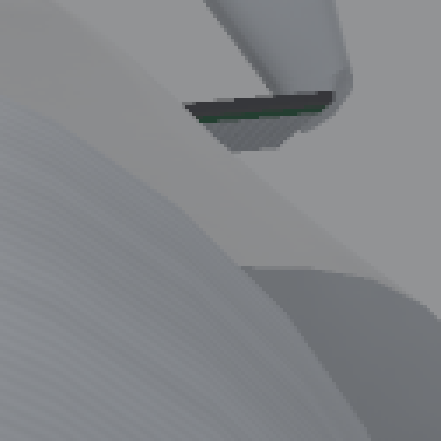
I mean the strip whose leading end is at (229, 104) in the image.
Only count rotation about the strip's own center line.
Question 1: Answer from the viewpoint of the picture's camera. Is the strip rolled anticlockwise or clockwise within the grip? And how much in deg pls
27° clockwise
